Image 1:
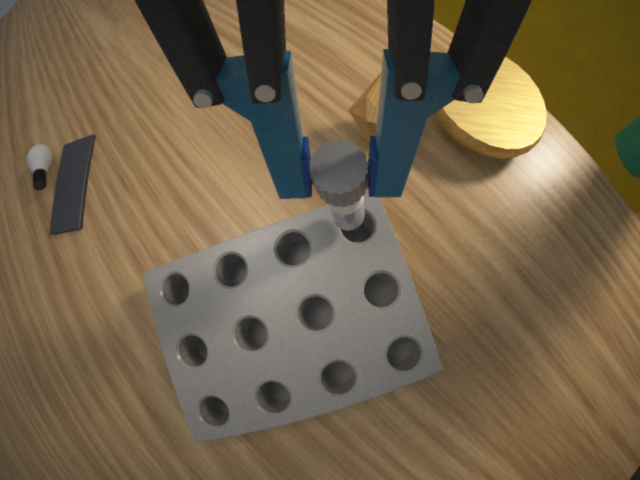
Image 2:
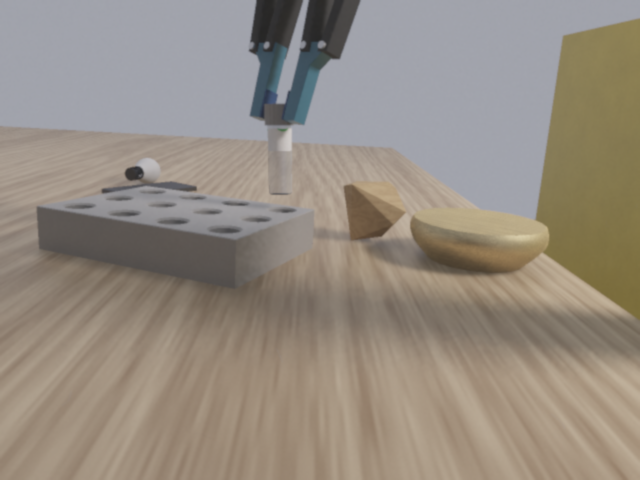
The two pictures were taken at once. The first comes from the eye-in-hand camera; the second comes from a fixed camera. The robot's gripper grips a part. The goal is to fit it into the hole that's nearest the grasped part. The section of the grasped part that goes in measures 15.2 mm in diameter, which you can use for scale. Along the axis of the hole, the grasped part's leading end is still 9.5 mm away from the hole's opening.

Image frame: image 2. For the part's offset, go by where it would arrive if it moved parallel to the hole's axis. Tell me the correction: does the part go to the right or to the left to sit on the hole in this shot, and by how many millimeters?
To the right, 1 millimeter

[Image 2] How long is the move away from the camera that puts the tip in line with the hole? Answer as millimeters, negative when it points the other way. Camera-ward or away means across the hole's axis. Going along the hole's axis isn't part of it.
-5

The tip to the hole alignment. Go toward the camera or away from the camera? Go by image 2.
Toward

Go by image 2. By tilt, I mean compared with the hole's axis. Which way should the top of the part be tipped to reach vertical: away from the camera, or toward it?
toward

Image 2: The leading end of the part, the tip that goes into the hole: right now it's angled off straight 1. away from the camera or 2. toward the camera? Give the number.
2

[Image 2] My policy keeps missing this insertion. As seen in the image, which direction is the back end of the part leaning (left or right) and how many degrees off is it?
Left, 3.1 degrees

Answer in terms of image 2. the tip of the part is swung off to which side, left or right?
right

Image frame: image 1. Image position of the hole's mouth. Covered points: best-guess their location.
x=357, y=225

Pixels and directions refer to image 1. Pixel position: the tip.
x=348, y=215

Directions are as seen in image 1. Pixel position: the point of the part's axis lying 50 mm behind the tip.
x=340, y=175

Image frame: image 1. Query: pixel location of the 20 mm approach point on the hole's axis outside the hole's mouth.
x=359, y=214

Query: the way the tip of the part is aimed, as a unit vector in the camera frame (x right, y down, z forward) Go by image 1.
[0.12, 0.21, 0.97]

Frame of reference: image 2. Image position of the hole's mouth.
x=281, y=209

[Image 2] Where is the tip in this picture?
x=280, y=194

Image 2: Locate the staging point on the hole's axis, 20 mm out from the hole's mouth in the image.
x=283, y=179

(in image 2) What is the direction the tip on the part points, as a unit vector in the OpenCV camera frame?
[0.00, 0.98, 0.20]

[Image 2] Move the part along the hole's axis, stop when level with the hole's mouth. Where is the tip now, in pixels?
x=279, y=208

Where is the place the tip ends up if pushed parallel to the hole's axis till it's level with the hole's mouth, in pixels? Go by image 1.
x=348, y=220
